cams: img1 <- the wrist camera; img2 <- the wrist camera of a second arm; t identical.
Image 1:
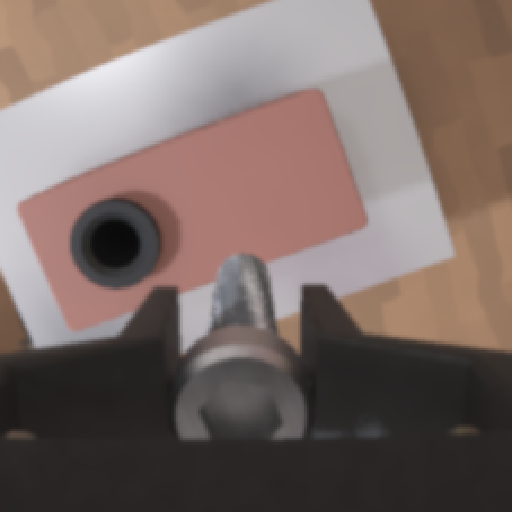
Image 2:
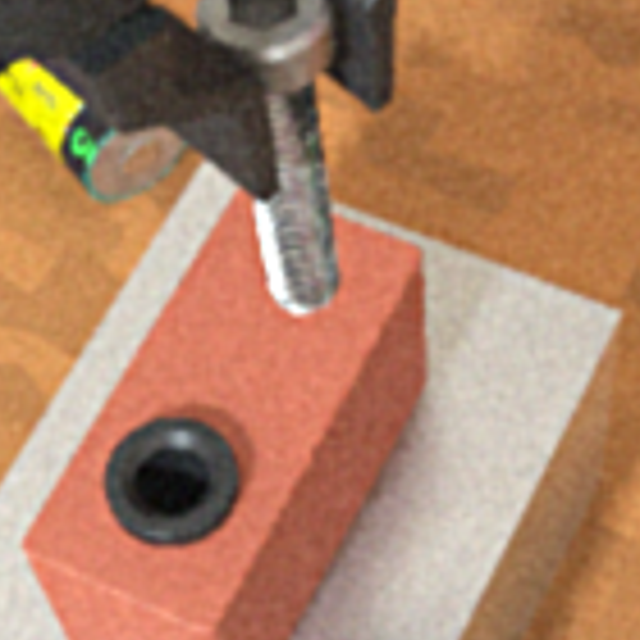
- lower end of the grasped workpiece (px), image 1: [242, 278]
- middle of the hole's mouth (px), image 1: [114, 245]
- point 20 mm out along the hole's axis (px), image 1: [100, 262]
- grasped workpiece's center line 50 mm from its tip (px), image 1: [242, 355]
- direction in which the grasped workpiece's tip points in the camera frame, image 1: [0.05, -0.28, 0.96]
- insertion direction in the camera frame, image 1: [0.04, -0.28, 0.96]
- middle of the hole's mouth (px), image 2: [170, 474]
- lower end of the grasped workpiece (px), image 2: [305, 284]
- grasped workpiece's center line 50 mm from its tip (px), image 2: [277, 104]
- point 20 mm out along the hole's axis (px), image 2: [154, 421]
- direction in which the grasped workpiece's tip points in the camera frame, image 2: [0.06, 0.42, 0.91]
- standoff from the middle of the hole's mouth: 27.6 mm
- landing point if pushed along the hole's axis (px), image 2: [316, 366]
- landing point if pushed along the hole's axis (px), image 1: [242, 252]
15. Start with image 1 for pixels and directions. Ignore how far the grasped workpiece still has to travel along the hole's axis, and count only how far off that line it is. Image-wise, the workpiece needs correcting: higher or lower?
Higher
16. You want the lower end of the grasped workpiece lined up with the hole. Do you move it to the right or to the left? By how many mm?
left, 33.0 mm
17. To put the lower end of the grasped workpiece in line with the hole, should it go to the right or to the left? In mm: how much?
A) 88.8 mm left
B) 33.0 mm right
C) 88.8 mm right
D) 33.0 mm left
D
